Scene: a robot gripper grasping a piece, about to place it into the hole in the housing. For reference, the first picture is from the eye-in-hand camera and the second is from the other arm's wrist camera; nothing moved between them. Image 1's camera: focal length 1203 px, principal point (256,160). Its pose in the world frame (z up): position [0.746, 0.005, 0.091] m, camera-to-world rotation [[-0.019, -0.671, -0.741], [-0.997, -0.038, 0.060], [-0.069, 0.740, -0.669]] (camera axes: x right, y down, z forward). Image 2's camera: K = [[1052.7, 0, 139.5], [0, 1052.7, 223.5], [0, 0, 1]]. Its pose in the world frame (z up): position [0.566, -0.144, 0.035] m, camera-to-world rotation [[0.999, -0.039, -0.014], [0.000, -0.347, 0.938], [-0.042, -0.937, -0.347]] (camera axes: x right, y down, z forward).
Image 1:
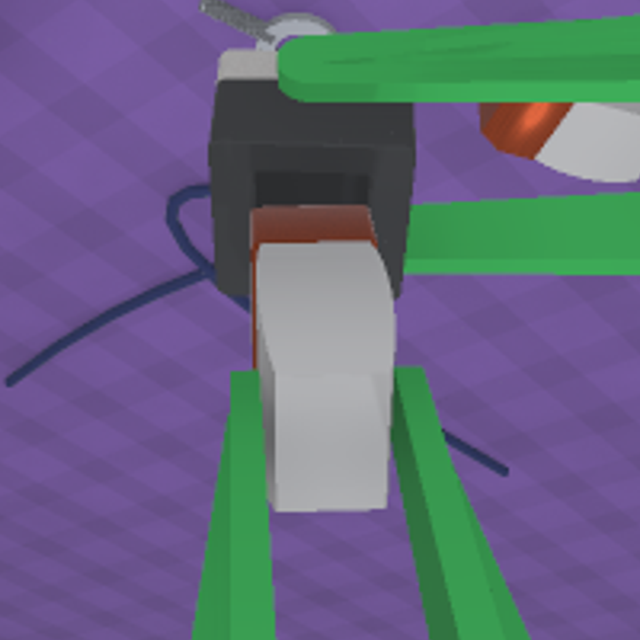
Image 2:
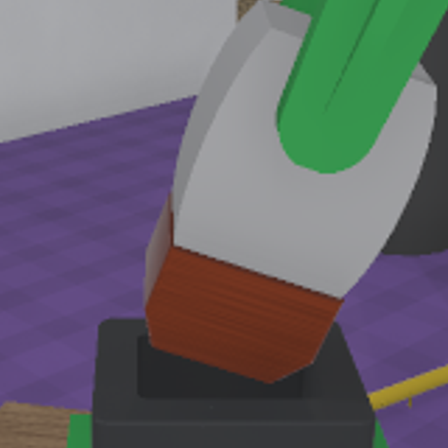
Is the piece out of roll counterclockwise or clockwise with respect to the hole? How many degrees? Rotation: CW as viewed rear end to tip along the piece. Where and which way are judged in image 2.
0°

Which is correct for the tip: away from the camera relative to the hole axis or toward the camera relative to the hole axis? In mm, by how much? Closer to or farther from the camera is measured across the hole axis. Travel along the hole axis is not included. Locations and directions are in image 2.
Away, 0.2 mm

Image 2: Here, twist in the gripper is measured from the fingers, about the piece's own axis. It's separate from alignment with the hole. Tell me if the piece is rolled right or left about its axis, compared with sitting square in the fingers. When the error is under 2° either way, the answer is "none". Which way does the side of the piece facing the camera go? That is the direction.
none

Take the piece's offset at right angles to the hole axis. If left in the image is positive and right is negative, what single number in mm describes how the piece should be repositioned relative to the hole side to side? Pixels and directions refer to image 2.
-2.6 mm

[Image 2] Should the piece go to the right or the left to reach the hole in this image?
The right

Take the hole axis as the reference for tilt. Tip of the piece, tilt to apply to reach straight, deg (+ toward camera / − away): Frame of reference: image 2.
4°

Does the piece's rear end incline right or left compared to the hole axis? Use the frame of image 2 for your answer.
Right

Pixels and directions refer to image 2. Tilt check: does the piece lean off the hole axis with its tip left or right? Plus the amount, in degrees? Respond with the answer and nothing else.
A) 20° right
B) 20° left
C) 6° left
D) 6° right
B

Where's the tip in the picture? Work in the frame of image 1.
(306,255)

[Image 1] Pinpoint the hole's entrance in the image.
(309,227)

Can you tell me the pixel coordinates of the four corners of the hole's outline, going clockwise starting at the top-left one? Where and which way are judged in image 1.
(247,170), (374,174), (366,280), (250,275)

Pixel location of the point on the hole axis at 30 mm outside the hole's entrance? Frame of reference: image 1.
(303,365)

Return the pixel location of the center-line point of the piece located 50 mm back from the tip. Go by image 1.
(330,433)

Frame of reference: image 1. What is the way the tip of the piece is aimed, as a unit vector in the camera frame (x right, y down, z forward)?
[-0.03, -0.44, 0.90]

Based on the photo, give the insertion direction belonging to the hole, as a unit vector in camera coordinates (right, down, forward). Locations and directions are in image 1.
[0.06, -0.71, 0.70]

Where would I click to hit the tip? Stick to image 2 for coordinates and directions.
(210,339)

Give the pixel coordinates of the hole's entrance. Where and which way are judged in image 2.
(225,364)

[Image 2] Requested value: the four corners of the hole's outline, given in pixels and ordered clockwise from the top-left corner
(137,334), (304,334), (325,399), (136,399)

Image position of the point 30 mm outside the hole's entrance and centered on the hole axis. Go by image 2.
(231,189)

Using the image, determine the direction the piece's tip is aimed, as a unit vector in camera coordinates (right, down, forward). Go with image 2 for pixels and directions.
[-0.33, 0.84, 0.42]

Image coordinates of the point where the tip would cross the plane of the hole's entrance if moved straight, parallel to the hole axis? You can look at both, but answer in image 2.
(209,363)

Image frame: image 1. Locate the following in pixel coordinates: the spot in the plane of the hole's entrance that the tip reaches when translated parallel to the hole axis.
(307,236)
